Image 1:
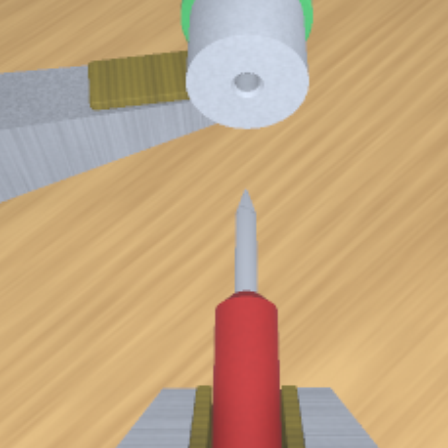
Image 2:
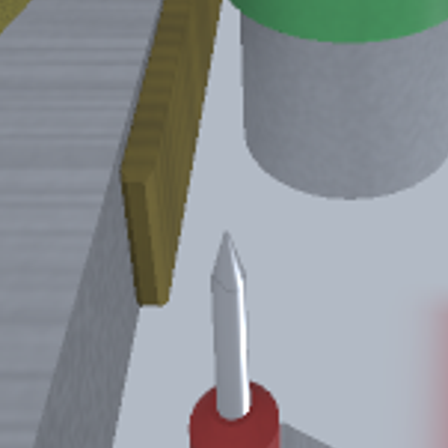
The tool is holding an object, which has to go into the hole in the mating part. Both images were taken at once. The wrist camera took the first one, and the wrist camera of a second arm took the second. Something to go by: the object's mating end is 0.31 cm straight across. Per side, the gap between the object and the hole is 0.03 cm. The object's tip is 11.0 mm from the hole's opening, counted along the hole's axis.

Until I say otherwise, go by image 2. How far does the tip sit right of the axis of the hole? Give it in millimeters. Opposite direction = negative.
-11
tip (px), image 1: (245, 190)
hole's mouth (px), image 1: (247, 85)
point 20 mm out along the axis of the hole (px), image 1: (248, 191)
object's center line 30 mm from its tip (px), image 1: (246, 373)
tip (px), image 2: (226, 233)
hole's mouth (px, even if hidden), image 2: (350, 122)
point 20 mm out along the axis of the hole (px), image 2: (350, 312)
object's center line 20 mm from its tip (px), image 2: (234, 411)
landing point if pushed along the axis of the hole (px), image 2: (221, 125)
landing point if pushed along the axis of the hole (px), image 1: (245, 137)
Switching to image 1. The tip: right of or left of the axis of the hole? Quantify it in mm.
0 mm
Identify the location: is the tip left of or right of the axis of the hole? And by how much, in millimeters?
0 mm
